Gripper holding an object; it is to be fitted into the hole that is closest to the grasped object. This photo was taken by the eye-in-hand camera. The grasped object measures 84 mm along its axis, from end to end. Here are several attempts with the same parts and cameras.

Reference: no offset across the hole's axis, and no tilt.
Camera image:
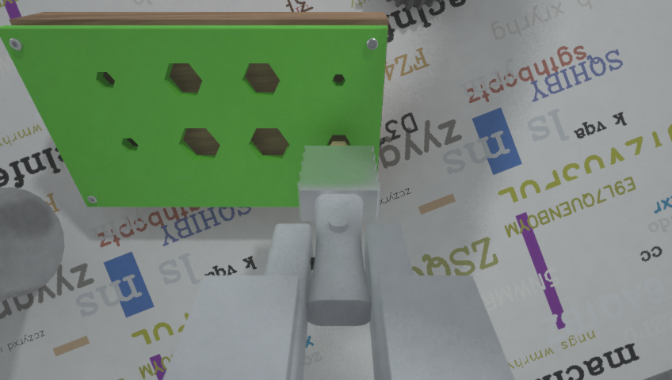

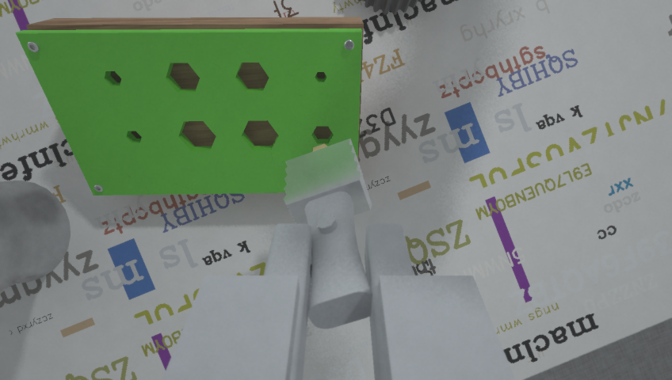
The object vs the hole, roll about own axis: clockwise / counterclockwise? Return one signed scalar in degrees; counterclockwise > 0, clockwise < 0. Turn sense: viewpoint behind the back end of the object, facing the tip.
18.7

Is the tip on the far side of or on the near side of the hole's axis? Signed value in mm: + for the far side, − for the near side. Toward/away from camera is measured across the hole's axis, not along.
-3

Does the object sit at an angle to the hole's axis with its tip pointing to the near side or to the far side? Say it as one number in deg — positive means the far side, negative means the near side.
1.5
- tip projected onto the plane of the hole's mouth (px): (322, 130)
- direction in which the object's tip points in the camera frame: [-0.10, -0.55, 0.83]

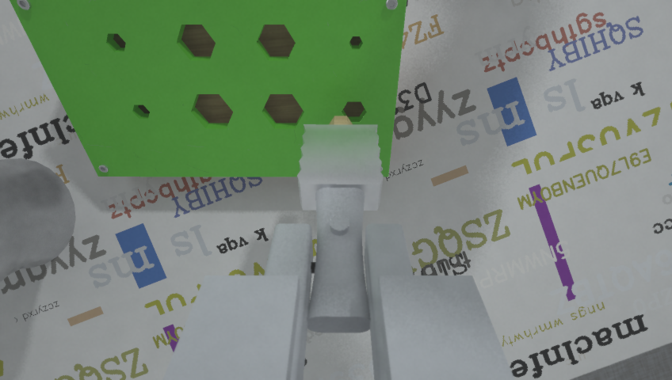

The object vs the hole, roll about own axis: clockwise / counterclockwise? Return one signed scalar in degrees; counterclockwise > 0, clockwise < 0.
0.0

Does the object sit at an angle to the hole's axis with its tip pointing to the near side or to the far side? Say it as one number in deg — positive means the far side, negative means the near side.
-9.7
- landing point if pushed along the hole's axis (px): (340, 112)
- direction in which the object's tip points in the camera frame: [0.01, -0.74, 0.68]
